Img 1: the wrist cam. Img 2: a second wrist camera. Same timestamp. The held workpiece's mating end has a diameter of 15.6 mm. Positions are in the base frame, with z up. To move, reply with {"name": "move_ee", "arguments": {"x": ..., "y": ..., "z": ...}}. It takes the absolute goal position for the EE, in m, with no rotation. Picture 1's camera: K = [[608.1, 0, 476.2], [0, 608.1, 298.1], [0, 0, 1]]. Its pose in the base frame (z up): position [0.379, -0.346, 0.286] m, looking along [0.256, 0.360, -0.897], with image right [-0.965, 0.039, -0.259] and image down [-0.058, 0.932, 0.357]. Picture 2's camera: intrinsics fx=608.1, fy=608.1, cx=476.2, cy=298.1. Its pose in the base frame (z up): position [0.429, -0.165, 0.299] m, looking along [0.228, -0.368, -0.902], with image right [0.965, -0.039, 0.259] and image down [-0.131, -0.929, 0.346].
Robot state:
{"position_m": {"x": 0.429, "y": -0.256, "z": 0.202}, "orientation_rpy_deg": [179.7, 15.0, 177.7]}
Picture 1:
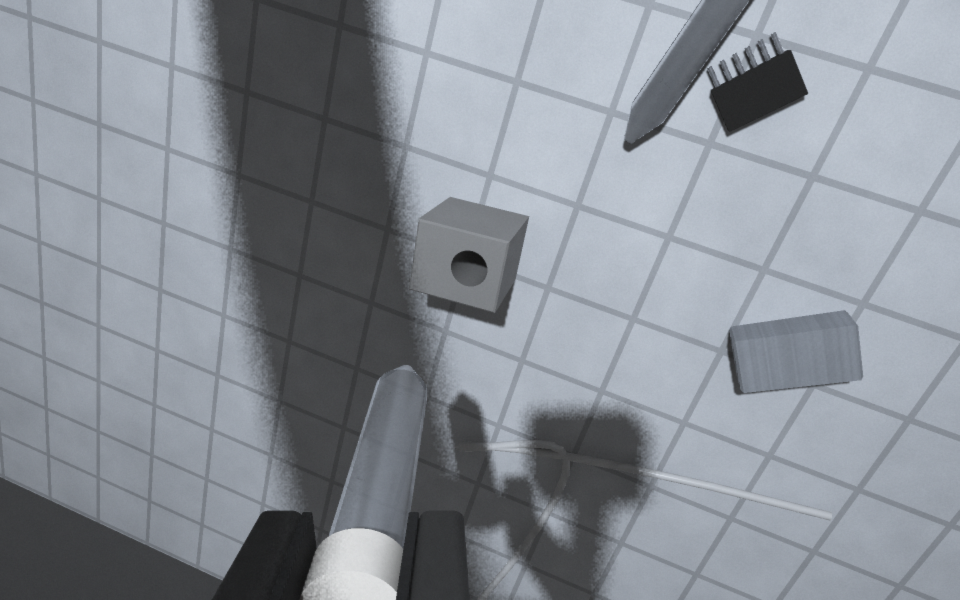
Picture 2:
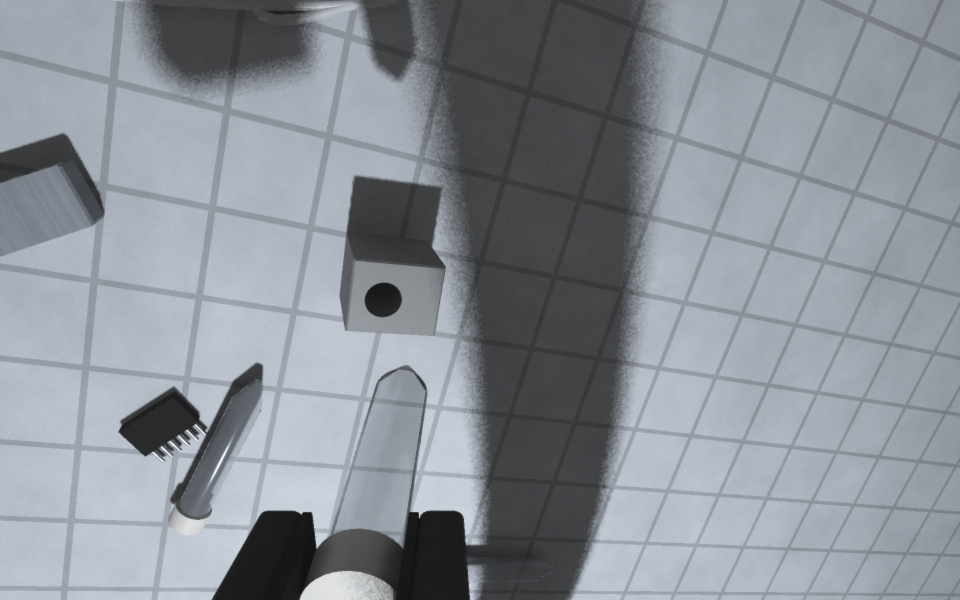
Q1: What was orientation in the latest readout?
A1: [179.7, 15.0, 177.7]
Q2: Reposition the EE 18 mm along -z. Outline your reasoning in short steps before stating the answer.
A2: Now at {"x": 0.429, "y": -0.256, "z": 0.202}
Move by {"x": 0.000, "y": 0.000, "z": -0.018}
x: 0.429 + 0.000 = 0.429
y: -0.256 + 0.000 = -0.256
z: 0.202 - 0.018 = 0.184
So: {"name": "move_ee", "arguments": {"x": 0.429, "y": -0.256, "z": 0.184}}
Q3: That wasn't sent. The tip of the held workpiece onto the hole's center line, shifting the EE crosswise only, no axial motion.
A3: {"name": "move_ee", "arguments": {"x": 0.431, "y": -0.263, "z": 0.202}}
